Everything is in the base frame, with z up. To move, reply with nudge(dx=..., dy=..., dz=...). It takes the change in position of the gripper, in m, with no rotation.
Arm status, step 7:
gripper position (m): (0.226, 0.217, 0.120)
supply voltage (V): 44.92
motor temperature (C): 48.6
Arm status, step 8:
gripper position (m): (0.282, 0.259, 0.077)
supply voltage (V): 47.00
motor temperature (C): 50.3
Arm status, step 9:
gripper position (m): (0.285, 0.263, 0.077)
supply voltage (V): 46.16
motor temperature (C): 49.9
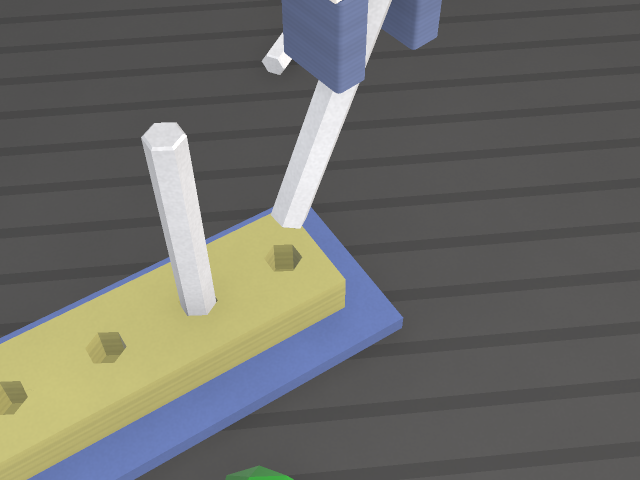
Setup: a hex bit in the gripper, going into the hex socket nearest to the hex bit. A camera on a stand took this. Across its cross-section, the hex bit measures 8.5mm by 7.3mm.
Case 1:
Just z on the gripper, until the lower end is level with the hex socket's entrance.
nudge(dx=0.000, dy=0.000, dz=-0.018)

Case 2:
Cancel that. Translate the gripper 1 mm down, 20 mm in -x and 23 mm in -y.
nudge(dx=-0.020, dy=-0.023, dz=-0.001)

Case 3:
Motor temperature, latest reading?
49.9 C
